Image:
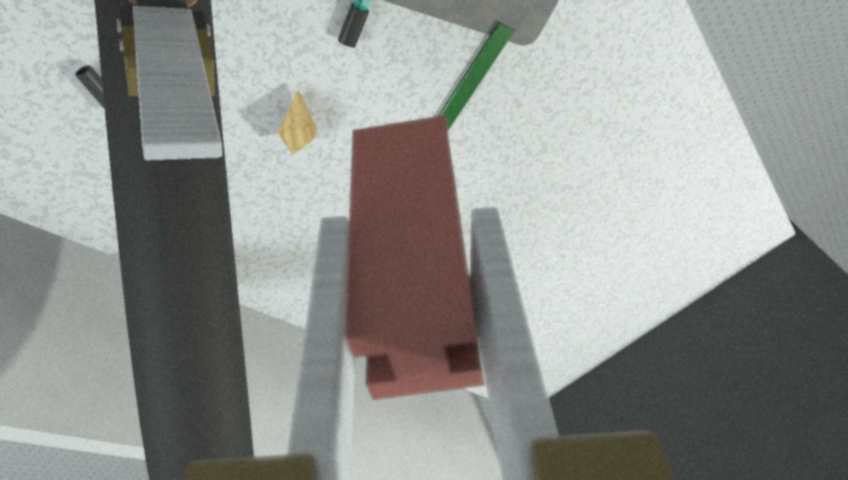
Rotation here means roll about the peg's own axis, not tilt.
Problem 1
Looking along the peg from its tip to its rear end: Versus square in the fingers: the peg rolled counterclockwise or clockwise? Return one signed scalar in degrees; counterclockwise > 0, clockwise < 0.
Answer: -7
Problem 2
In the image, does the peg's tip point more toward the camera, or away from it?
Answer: away
